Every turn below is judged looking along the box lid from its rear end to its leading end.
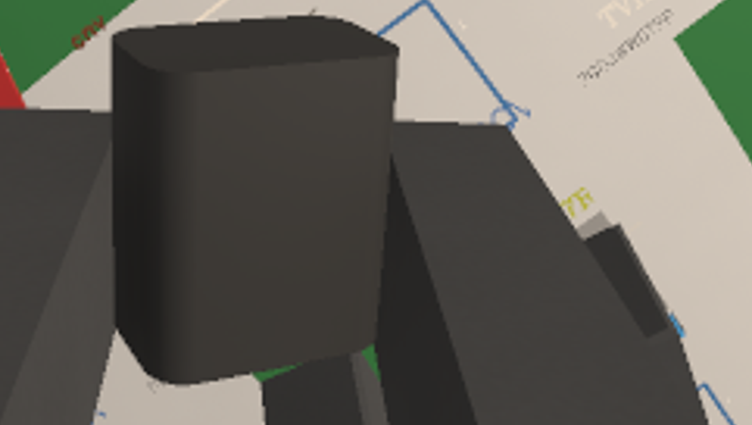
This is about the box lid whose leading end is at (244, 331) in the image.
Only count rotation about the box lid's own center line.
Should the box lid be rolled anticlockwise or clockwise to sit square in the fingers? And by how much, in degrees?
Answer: clockwise, 24.0°
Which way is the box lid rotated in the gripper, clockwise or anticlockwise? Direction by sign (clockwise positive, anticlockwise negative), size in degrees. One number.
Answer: -24.0
